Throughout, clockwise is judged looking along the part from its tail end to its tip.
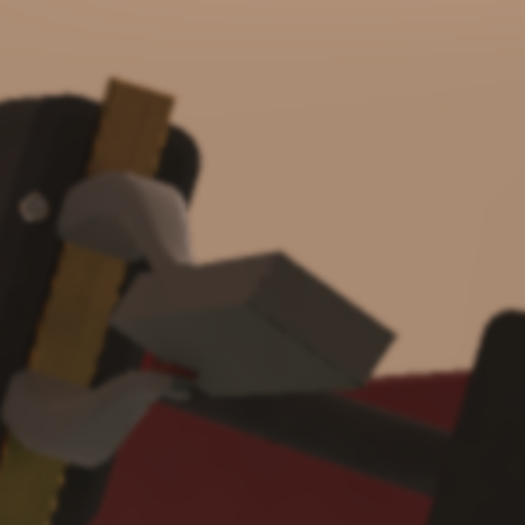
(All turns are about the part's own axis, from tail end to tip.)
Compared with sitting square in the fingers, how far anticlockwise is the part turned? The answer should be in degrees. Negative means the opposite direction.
19
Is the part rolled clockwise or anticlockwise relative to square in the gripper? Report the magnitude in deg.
anticlockwise, 19 deg
